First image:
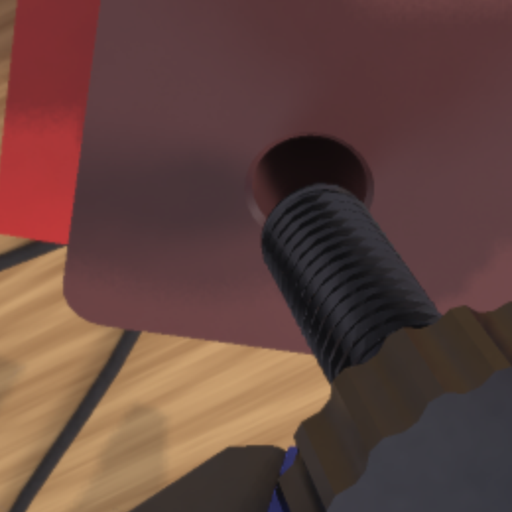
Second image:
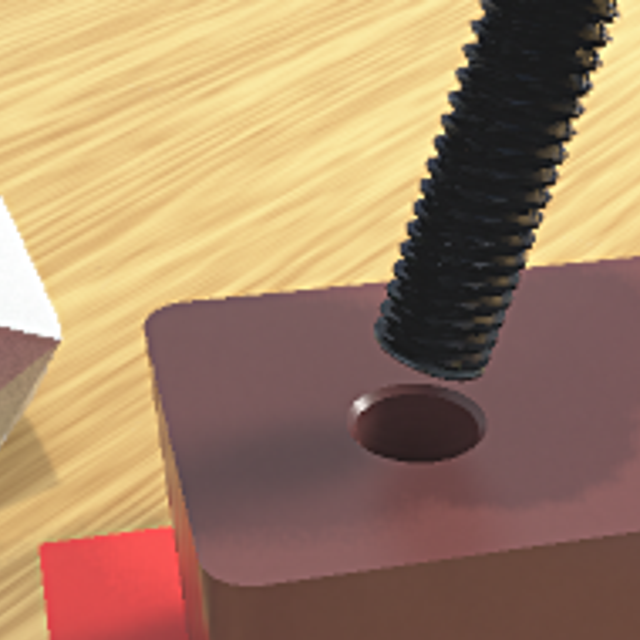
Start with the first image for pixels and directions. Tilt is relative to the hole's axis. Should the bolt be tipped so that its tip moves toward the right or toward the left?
Its tip should move toward the right.

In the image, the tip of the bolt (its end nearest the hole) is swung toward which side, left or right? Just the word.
left

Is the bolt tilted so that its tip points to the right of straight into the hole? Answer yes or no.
no

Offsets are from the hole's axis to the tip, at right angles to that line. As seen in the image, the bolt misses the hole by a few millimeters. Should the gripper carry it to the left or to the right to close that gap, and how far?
To the left, 1.0 mm

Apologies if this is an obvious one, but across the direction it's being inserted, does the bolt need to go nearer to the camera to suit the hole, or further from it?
nearer

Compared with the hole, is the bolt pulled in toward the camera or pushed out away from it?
Pushed out
